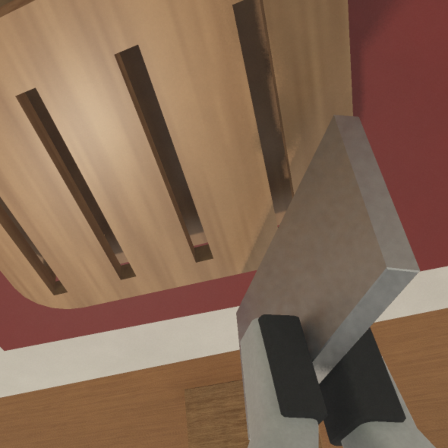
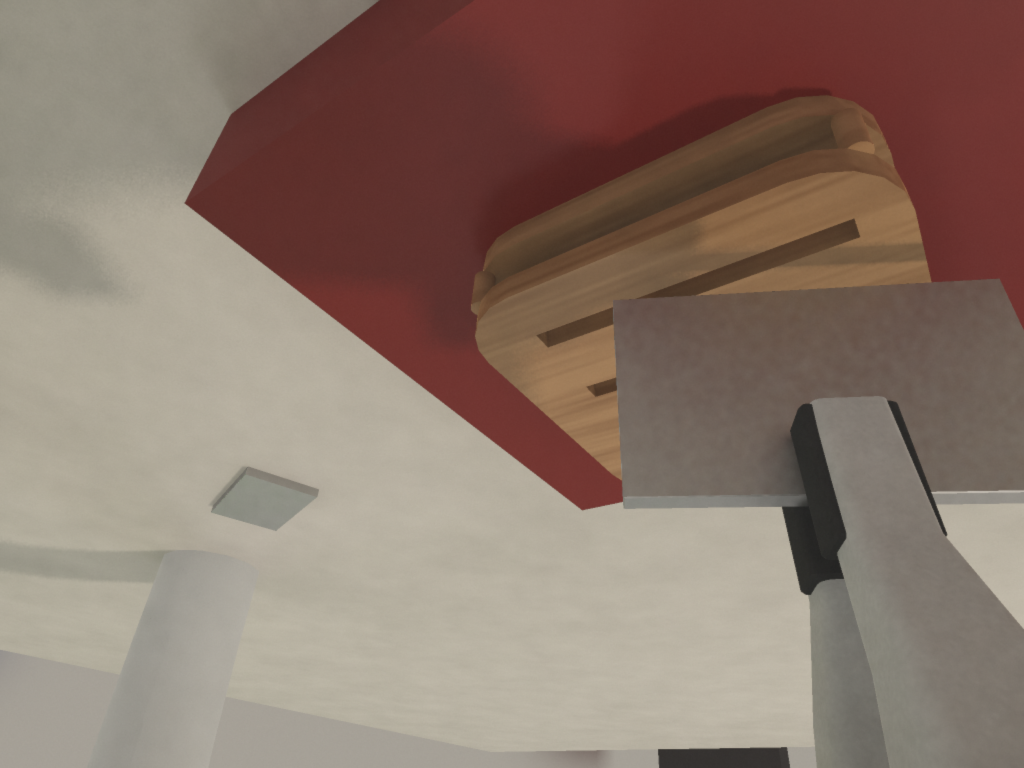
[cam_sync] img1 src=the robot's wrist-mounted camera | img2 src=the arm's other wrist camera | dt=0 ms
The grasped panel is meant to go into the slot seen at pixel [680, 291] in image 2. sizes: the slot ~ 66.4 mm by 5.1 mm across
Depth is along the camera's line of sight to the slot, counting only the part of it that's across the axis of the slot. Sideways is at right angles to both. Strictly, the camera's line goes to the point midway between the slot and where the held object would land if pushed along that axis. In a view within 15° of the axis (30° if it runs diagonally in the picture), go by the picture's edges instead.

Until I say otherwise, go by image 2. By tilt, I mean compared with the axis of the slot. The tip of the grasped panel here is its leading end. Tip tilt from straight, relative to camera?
3° toward the camera.

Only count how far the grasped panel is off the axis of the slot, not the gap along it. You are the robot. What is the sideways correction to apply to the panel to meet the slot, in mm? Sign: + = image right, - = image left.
-20.4 mm

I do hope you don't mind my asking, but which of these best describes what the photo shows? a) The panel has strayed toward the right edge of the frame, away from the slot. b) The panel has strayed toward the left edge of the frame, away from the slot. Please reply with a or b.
a

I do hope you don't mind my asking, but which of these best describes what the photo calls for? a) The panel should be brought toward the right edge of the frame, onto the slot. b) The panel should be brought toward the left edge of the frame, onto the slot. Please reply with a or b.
b

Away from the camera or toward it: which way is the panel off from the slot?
toward

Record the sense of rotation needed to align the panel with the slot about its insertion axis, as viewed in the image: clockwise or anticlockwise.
anticlockwise

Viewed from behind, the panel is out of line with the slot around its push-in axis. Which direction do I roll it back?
Counterclockwise
